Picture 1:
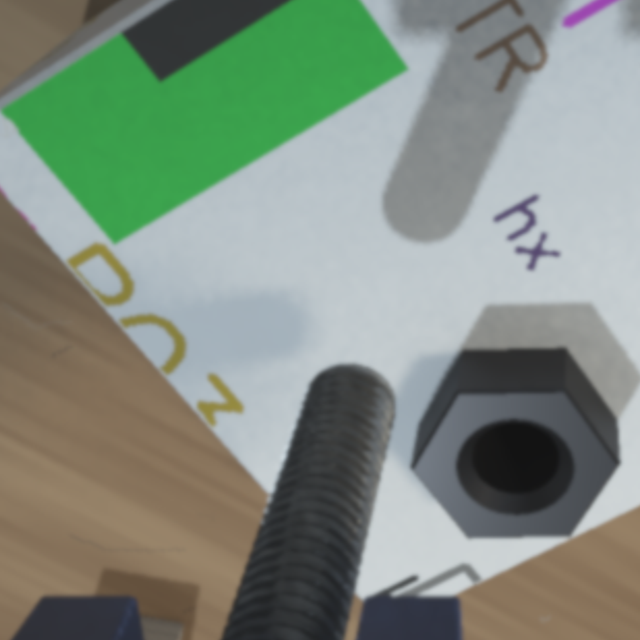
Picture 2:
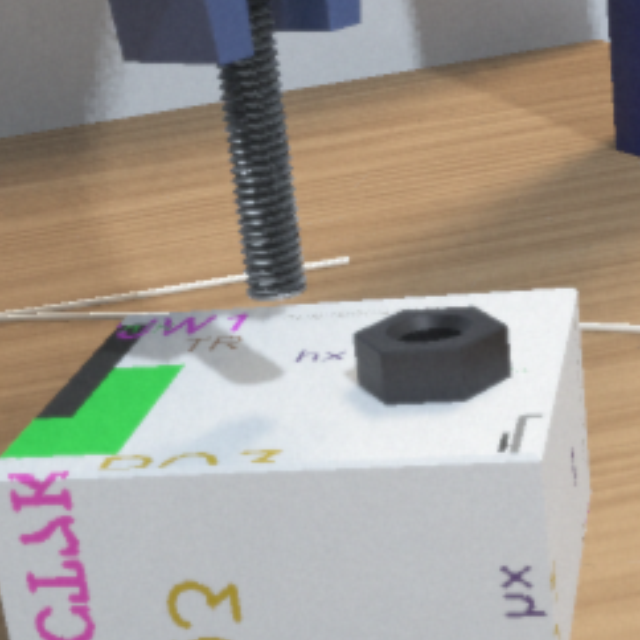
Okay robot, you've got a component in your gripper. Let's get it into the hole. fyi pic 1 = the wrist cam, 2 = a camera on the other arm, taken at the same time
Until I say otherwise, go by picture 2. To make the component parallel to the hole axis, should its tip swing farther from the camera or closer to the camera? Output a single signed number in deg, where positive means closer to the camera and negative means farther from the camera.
0
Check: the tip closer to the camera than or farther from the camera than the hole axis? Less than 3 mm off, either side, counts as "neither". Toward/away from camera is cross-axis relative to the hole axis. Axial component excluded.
neither
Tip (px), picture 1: (351,399)
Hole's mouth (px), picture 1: (515,467)
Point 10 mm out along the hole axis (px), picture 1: (511,525)
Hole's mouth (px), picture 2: (429,328)
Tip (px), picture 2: (277,292)
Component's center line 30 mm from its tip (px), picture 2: (253,104)
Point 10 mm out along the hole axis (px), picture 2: (423,268)
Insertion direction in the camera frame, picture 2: [0.13, 0.91, 0.39]
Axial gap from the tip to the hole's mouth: 9 mm
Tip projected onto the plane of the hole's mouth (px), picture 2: (284,347)
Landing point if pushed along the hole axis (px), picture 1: (365,351)
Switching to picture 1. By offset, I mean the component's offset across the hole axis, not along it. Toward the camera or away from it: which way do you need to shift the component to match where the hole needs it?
Away
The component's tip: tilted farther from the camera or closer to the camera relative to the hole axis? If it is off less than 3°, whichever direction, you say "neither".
neither
